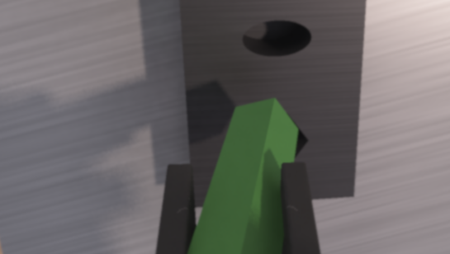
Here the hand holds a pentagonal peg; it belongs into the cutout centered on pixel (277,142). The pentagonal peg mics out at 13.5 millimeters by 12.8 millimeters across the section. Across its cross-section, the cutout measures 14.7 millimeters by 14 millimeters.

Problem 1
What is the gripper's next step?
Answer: Swing the pentagonal peg's rear end 15° right and 2° toward the camera, pivoting on its leading end. Shift the pentagonal peg 1.6 mm right and 12.8 mm away from the camera. Then slide it straight in.
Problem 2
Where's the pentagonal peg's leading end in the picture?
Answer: (263, 126)
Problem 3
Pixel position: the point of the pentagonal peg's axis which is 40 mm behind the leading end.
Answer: (234, 251)
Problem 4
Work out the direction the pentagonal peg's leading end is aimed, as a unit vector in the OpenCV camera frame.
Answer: [0.12, -0.53, 0.84]
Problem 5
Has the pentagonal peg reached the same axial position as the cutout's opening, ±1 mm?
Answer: No
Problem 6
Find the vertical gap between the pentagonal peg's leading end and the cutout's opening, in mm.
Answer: 18.2 mm
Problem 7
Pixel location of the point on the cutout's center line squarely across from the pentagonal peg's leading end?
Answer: (289, 175)
